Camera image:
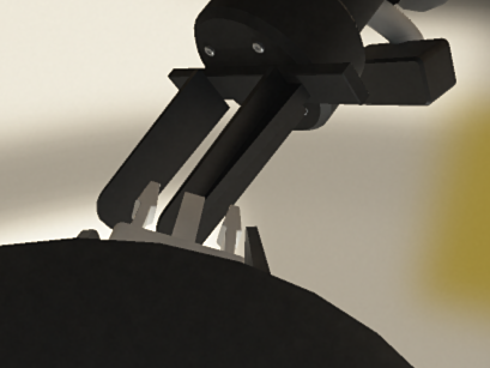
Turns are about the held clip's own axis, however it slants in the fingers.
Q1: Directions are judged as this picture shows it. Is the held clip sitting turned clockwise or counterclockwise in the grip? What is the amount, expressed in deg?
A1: clockwise, 17 degrees
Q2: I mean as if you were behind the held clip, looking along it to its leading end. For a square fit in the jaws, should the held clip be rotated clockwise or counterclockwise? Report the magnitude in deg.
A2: counterclockwise, 17 degrees
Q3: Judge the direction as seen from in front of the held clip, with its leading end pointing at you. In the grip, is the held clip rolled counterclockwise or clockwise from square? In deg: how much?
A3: counterclockwise, 17 degrees
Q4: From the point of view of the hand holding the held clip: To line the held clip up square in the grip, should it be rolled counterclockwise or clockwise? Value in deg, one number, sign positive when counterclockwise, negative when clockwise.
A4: 17
